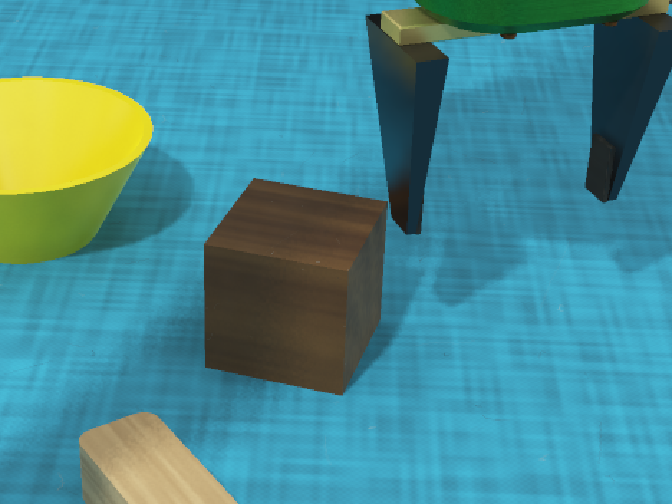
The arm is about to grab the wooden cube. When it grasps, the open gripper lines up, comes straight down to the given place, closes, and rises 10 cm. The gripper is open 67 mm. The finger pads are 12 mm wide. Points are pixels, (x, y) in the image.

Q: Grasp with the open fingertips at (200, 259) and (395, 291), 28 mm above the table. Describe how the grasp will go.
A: It's held firmly, and lifts cleanly.
